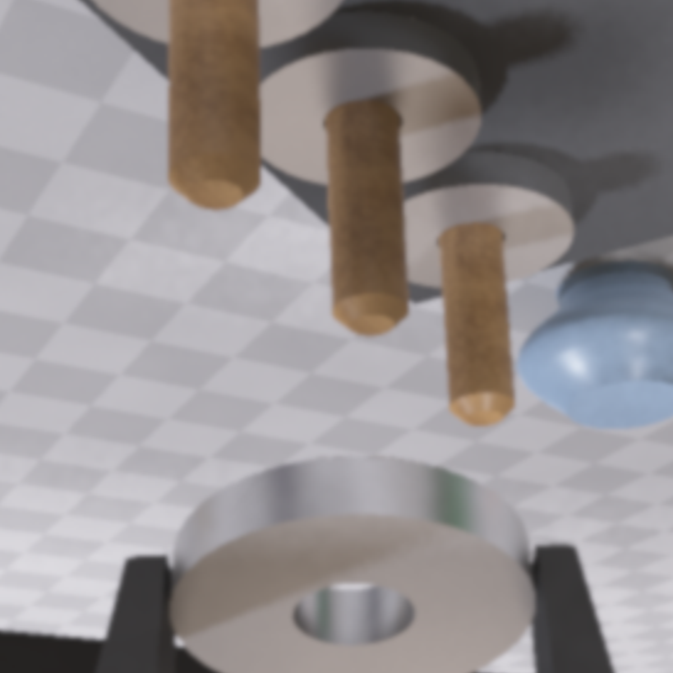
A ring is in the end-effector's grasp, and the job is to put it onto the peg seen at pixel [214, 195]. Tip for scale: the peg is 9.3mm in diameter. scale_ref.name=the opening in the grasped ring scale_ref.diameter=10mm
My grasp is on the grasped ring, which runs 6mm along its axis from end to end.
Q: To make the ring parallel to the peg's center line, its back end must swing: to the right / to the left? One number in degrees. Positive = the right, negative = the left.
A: 1

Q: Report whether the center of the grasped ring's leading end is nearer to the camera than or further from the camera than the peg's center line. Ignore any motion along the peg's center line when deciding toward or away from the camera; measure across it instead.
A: nearer

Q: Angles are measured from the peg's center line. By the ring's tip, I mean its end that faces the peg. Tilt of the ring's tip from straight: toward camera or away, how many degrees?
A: Away, 15°

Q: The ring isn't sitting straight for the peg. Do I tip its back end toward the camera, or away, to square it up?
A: Away

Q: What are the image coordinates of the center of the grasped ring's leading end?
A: (352, 558)

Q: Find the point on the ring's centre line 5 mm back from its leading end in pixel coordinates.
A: (354, 610)

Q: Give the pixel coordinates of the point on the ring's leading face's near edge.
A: (359, 453)

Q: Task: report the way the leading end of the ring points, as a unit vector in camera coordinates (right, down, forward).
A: [-0.05, -0.83, 0.55]

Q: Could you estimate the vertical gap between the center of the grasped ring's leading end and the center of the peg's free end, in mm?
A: 41.5 mm

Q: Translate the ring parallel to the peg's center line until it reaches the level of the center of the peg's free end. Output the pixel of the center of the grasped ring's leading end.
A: (337, 131)

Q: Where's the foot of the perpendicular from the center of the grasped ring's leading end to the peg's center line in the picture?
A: (215, 598)
